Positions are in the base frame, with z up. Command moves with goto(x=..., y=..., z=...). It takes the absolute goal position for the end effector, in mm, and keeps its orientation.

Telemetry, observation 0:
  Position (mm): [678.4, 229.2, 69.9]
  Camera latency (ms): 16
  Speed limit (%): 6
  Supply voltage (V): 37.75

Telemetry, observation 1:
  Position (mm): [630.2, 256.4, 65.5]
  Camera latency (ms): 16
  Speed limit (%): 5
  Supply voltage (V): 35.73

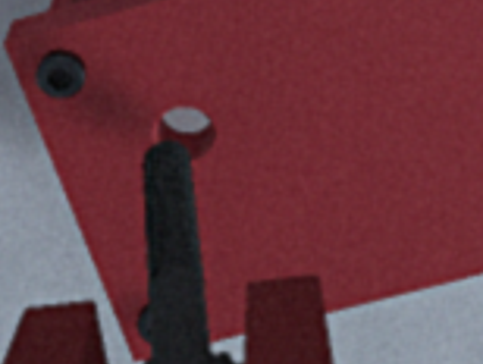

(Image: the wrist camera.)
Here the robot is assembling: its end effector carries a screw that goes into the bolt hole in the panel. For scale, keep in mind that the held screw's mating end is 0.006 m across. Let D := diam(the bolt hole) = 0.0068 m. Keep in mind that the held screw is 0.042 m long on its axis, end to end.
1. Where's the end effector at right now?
[630.2, 256.4, 65.5]
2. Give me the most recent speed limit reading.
5%
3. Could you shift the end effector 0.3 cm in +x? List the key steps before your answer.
Now at [630.2, 256.4, 65.5]
Move by [3.0, 0.0, 0.0]
x: 630.2 + 3.0 = 633.2
y: 256.4 + 0.0 = 256.4
z: 65.5 + 0.0 = 65.5
Answer: goto(x=633.2, y=256.4, z=65.5)
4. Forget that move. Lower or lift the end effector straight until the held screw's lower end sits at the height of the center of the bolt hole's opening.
goto(x=630.2, y=256.4, z=61.7)
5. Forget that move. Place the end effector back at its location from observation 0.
goto(x=678.4, y=229.2, z=69.9)
